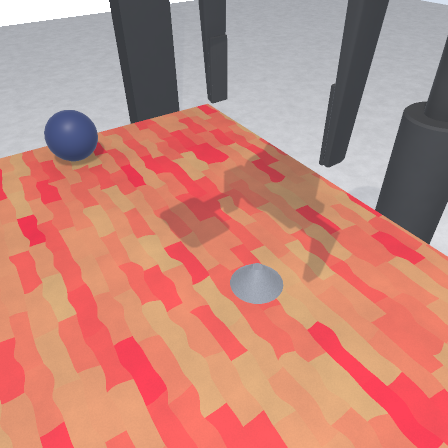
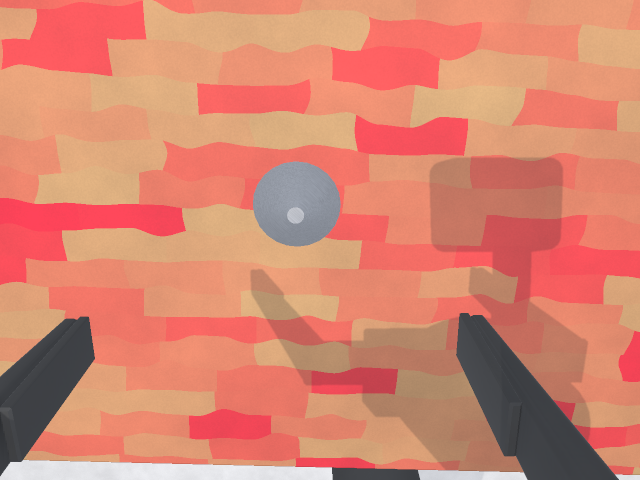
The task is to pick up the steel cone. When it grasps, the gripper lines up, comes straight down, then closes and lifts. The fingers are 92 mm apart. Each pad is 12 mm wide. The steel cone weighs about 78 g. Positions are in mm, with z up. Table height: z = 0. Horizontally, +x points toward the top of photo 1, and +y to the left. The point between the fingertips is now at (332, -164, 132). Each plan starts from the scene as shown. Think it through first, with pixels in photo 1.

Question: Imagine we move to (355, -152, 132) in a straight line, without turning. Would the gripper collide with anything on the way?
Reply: Path of the gripper's tip: (266, 127) to (244, 111)
Height above the table: 132 mm to 132 mm
Nothing is in the way.
Answer: No.

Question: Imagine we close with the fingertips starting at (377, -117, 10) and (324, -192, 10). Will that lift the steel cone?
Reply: Open fingertips: (199, 237) and (296, 283)
Their height above the table: 10 mm
Way in: clear.
The fingers overlap it by 8 mm from their tips.
They meet a corner or a slope.
That's too steep for friction to hold.
Answer: No
